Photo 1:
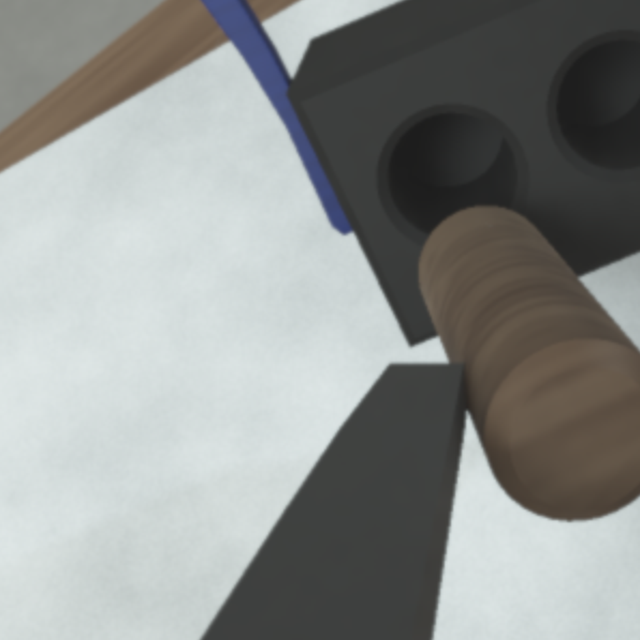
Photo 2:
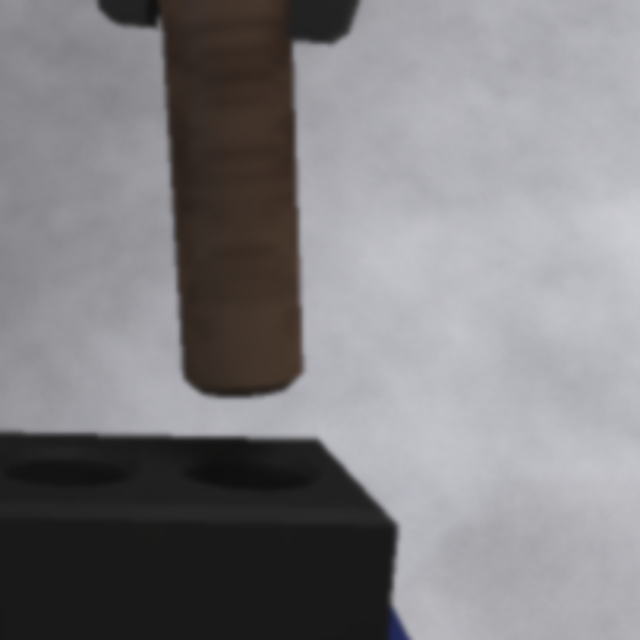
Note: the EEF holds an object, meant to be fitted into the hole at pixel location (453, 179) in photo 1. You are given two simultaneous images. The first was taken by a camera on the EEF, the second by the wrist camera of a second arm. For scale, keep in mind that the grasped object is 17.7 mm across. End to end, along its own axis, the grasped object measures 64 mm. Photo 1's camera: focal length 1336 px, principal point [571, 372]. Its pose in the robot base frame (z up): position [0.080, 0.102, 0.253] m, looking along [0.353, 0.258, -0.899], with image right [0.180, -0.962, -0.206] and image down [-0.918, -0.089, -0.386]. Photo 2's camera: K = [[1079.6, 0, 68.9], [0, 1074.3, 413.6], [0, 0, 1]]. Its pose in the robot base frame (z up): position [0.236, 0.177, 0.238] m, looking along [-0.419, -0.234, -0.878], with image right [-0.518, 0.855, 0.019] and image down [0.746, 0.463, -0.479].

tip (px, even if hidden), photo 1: [483, 268]
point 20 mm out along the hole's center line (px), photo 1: [458, 218]
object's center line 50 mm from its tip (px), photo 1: [555, 388]
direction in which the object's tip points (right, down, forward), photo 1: [-0.20, -0.31, 0.93]
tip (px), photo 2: [243, 387]
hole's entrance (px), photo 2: [246, 469]
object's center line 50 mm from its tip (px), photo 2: [226, 31]
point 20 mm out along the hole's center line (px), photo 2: [255, 327]
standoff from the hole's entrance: 0.97 cm
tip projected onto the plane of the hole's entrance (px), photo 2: [239, 450]
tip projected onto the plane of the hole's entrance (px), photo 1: [479, 247]
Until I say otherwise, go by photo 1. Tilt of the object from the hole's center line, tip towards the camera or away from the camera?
away
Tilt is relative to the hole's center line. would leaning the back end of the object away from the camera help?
yes
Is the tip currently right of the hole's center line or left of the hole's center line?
right
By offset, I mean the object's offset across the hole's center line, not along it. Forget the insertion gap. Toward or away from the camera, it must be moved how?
Toward the camera
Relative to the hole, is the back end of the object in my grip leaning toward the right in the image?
Yes
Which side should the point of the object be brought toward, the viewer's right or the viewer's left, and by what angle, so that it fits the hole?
The viewer's right, 6°
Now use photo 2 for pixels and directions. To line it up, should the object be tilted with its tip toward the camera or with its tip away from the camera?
Tilt it 2° with its tip toward the camera.
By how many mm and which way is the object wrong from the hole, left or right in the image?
1.2 mm left
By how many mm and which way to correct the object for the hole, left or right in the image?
1.2 mm right
